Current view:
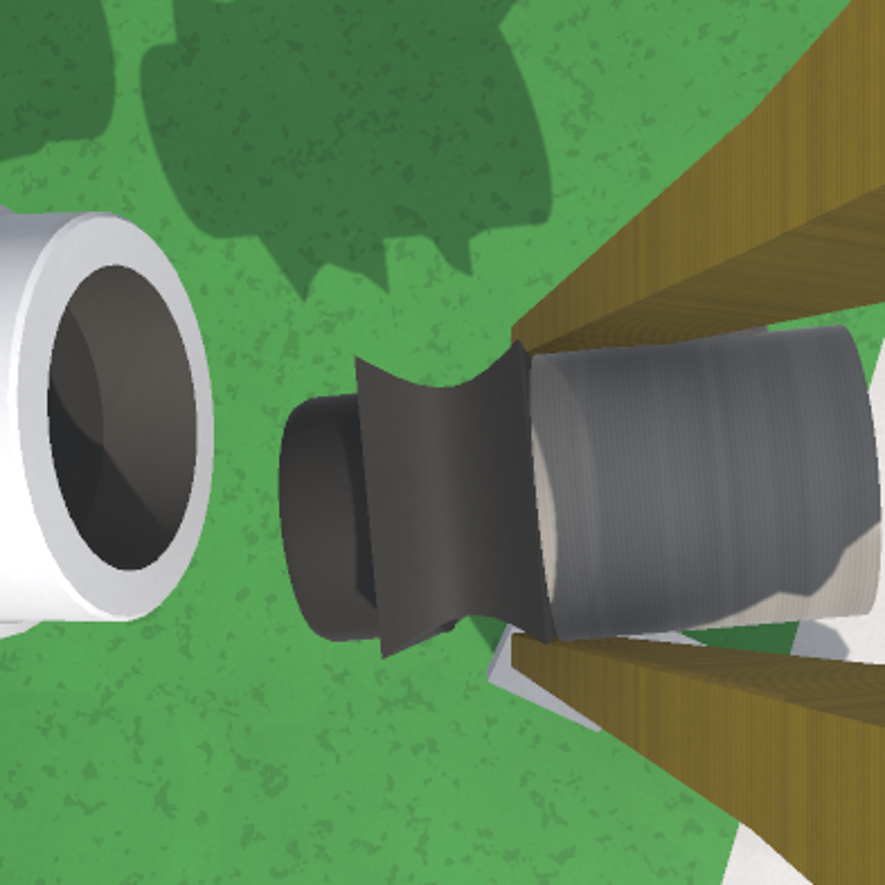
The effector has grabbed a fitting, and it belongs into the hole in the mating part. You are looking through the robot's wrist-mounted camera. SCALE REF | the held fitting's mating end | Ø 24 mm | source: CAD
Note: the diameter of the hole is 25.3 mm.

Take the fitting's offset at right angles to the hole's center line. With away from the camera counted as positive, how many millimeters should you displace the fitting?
-17.8 mm
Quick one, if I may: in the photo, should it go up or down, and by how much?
Up, 9.2 mm
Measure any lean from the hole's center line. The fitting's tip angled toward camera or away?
toward
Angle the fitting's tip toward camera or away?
away
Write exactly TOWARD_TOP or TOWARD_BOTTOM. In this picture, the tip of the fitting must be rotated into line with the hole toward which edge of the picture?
TOWARD_TOP
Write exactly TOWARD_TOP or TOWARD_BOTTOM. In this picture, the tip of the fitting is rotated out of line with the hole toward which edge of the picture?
TOWARD_BOTTOM
